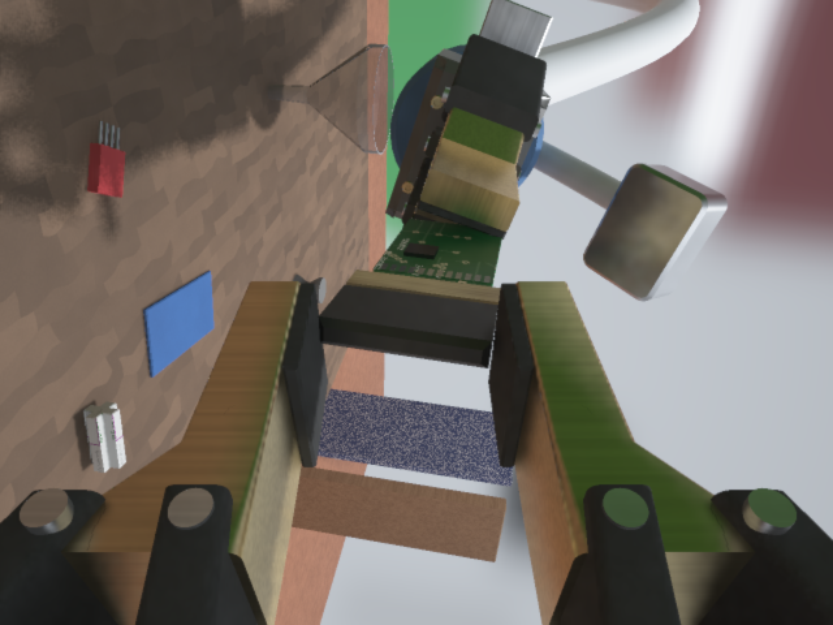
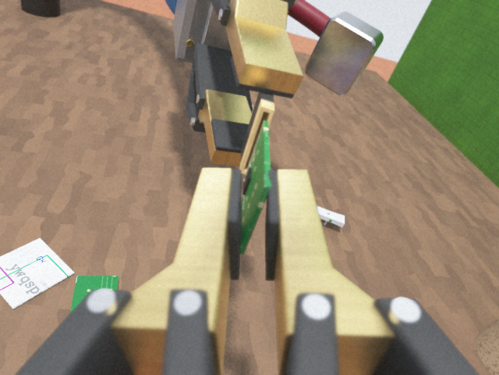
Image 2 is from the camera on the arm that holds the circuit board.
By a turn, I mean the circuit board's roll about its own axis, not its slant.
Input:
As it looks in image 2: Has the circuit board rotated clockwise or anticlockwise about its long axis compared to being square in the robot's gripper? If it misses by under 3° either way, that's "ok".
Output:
clockwise

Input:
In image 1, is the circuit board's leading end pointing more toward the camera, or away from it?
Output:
toward

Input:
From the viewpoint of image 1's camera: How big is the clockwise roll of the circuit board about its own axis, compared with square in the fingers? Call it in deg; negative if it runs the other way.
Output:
-16

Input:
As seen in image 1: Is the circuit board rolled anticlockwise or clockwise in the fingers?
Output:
anticlockwise

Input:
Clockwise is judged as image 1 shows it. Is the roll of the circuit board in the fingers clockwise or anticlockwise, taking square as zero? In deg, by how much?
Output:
anticlockwise, 16°
